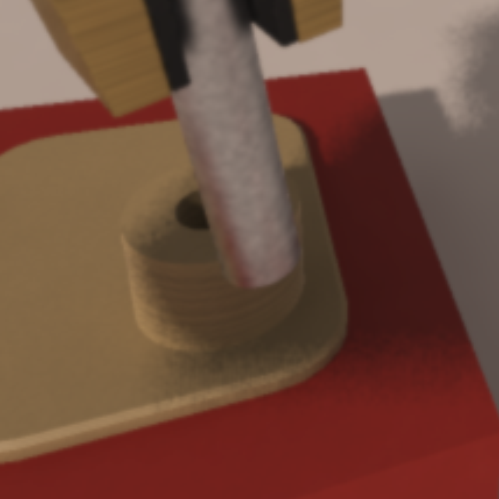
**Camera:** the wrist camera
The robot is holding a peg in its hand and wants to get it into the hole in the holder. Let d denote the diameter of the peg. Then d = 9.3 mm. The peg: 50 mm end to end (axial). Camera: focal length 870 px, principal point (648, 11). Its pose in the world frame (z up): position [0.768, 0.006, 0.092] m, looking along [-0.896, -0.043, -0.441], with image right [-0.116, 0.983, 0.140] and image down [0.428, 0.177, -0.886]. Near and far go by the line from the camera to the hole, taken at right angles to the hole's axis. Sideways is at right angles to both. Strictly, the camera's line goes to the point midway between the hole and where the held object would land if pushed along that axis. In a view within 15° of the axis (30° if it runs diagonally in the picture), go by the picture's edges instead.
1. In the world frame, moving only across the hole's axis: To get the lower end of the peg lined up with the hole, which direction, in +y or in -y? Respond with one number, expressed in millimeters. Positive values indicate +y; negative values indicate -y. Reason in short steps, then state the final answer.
Move right ≈ -5.3 mm, along [-0.53, 0.85, 0.00]
Move away from the camera ≈ 13.8 mm, along [-0.85, -0.53, 0.00]
y: -5.3 × 0.85 + 13.8 × -0.53 = -11.8 mm
=> -11.8
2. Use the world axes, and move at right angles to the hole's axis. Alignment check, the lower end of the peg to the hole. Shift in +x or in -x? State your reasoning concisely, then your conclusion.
Move right ≈ -5.3 mm, along [-0.53, 0.85, 0.00]
Move away from the camera ≈ 13.8 mm, along [-0.85, -0.53, 0.00]
x: -5.3 × -0.53 + 13.8 × -0.85 = -8.9 mm
=> -x
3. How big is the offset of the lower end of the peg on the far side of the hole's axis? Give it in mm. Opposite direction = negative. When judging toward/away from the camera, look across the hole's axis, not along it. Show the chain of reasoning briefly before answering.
Tip at (263, 263), hole at (213, 206)
Gap along the axis ≈ 0.6 mm
Pushed straight in, it lands at (263, 267)
Its miss has a component of 68.5 px toward the camera
Scale that way ≈ 4.98 px/mm
Offset = 68.5 / 4.98 = 13.8 mm
=> -13.8
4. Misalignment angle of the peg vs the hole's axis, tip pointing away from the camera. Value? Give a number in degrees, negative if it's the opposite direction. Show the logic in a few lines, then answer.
If it were straight, the peg would be seen about 48° from end-on
It's seen about 45° from end-on
Its upper end leans 48 - 45 = 3° toward the camera, so its tip points away from the camera
=> 3
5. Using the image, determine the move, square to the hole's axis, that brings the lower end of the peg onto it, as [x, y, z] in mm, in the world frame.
[-8.8, -11.8, 0.0]
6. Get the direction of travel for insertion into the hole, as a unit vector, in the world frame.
[0.00, 0.00, -1.00]
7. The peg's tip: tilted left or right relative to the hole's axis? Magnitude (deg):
right, 7°
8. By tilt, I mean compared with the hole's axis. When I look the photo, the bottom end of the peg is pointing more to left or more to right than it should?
right
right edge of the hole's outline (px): (251, 200)
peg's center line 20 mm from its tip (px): (232, 143)
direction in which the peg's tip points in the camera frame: [-0.06, 0.85, 0.52]
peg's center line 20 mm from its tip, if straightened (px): (253, 134)
